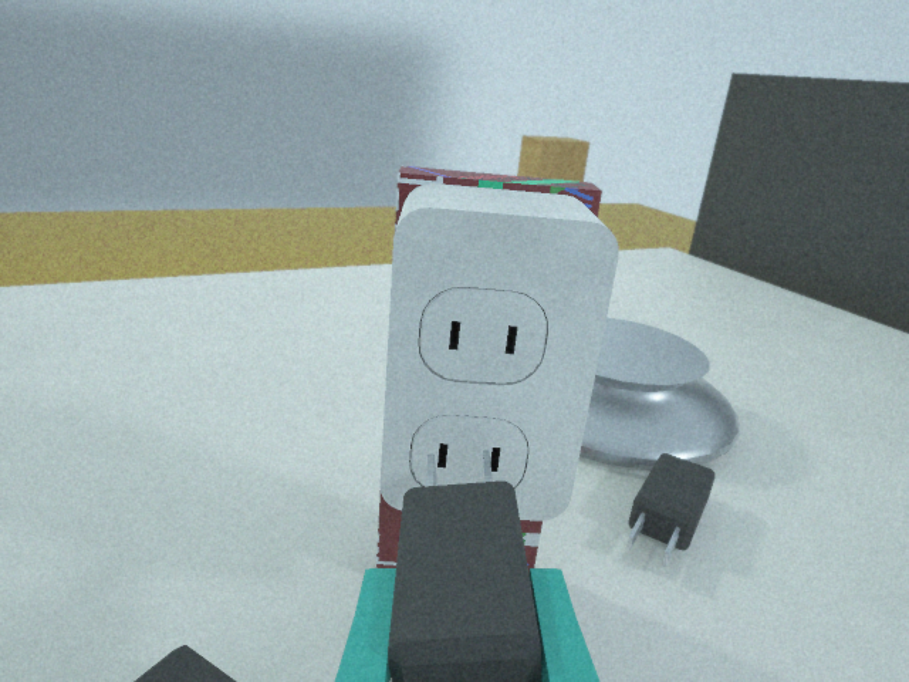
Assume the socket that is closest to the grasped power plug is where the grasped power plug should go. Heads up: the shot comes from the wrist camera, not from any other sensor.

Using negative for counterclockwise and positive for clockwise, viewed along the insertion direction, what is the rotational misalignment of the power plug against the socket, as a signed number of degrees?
-10°
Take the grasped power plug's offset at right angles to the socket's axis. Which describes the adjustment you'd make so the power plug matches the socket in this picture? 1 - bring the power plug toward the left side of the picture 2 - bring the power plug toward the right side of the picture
2
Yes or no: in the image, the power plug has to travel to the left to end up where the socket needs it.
No
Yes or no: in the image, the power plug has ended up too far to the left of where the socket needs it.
Yes
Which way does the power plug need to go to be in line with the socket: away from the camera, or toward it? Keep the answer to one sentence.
It needs to go away from the camera.
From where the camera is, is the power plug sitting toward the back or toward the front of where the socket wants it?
front
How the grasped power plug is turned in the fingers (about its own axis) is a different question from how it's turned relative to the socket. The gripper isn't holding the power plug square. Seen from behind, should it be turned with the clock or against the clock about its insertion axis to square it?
It should be turned with the clock.
